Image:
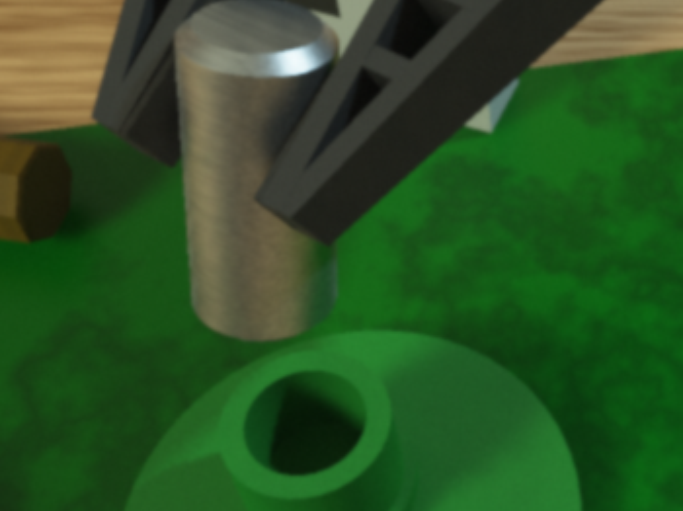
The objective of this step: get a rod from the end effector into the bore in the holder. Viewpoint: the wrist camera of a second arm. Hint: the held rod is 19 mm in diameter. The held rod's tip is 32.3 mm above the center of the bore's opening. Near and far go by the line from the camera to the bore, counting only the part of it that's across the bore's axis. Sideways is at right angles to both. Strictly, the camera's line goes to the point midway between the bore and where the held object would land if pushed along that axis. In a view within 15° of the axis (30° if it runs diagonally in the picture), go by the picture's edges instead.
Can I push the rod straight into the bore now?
No. Swing the rod's upper end 13° to the left and 14° toward the viewer, pivoting on its lower end. Then push it straight in.
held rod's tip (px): [265, 306]
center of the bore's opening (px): [305, 421]
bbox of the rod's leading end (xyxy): [208, 274, 321, 341]
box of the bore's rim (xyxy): [243, 370, 366, 475]
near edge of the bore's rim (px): [322, 471]
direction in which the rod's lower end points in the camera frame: [-0.16, 0.81, 0.56]
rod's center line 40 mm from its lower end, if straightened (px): [195, 107]
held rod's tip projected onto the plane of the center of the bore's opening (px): [305, 421]
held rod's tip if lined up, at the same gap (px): [265, 306]
